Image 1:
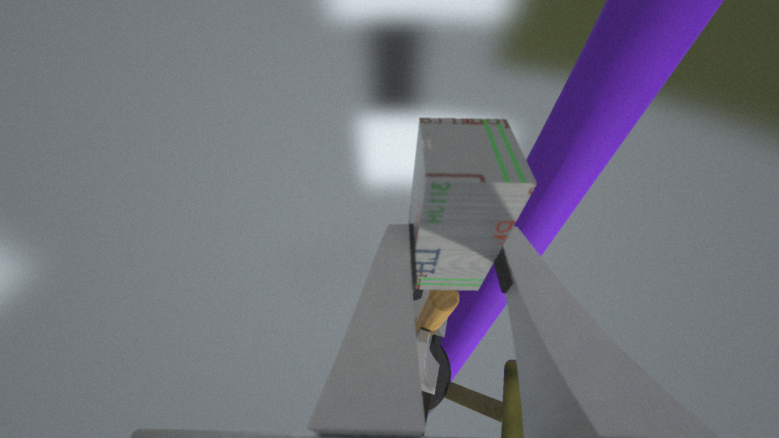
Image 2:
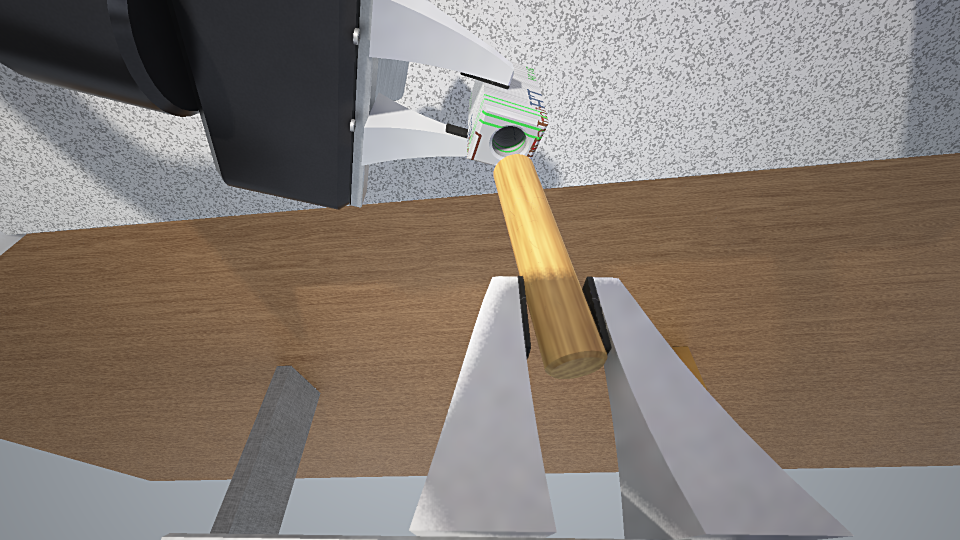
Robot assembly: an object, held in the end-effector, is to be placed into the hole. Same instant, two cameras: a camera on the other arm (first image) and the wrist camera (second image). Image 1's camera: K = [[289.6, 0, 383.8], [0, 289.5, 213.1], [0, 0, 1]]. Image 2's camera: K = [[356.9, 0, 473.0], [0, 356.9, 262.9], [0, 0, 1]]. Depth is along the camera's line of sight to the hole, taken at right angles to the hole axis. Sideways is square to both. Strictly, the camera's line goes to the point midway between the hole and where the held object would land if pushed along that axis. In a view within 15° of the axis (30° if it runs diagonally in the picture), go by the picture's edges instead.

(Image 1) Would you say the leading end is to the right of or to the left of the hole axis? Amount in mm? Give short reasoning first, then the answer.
Leading end at (444, 295), hole at (439, 257)
Gap along the axis ≈ 27.1 mm
Pushed straight in, it lands at (456, 263)
Its miss has a component of 18.0 px right
Scale that way ≈ 2.7 px/mm
Offset = 18.0 / 2.7 = 6.7 mm
Answer: Right, 6.7 mm
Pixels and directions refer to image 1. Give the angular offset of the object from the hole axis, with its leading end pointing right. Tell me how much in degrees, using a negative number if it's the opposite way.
+3
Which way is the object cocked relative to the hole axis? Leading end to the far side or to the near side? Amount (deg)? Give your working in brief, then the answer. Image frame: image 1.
Leading end at (444, 295)
50 mm back along its center line: (429, 320)
If it were straight, that would be at (430, 333)
The difference has a component of 11.5 px to the far side
At about 1.66 px/mm, that's 11.5 / 1.66 = 6.9 mm
Its back end leans asin(6.9 / 50) = 8° that way, so its leading end points to the near side
Answer: Near side, 8°
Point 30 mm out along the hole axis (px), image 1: (429, 292)
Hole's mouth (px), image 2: (509, 143)
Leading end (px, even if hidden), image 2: (513, 169)
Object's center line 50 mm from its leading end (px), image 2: (553, 295)
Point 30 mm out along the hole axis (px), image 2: (514, 191)
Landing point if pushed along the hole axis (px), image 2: (508, 128)
